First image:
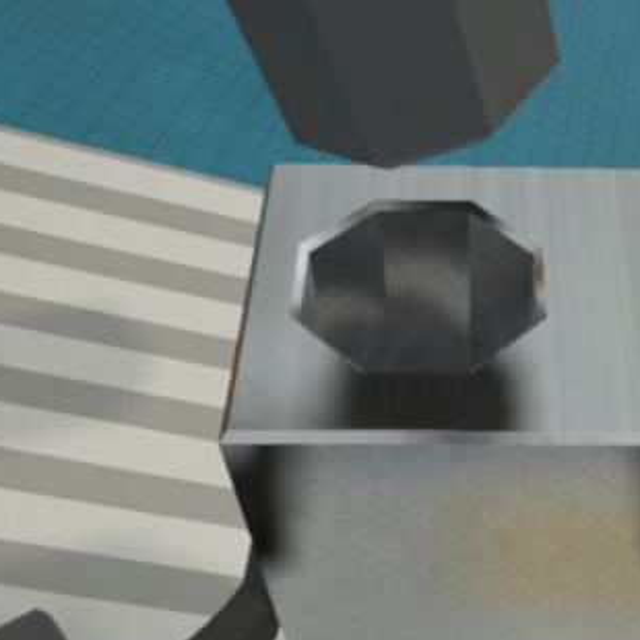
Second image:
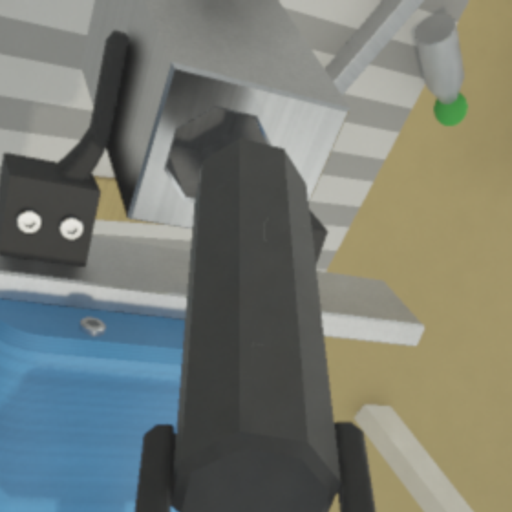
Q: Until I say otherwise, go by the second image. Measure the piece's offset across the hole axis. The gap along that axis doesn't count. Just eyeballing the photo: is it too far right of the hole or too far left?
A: It's too far right.

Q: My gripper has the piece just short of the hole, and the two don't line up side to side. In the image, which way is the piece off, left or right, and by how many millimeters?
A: Right, 2.6 mm

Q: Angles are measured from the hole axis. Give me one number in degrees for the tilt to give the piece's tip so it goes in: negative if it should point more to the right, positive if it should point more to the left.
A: +11°

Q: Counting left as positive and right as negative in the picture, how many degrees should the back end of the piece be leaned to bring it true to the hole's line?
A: -11°

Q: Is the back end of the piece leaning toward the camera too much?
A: Yes

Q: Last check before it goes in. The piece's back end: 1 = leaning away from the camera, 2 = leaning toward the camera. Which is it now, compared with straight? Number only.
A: 2

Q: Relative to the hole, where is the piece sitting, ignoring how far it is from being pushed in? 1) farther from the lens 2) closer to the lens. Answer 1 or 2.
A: 2

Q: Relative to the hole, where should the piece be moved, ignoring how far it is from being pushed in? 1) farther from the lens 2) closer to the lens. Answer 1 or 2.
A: 1

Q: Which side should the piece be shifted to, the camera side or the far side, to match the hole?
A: The far side, 1.5 mm.
